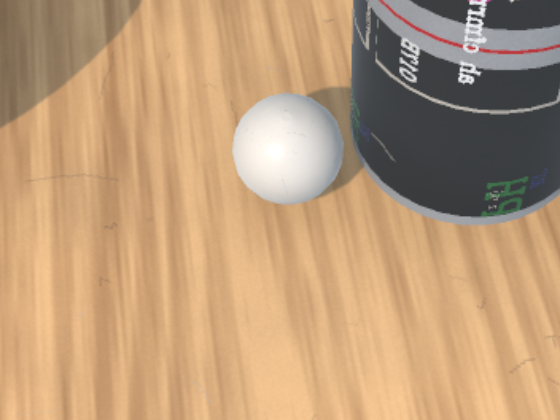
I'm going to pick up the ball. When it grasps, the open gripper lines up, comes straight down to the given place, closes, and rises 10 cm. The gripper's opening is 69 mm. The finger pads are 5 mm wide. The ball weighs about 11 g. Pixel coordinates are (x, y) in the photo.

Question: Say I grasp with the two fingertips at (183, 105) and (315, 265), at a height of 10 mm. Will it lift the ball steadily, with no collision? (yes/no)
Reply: no
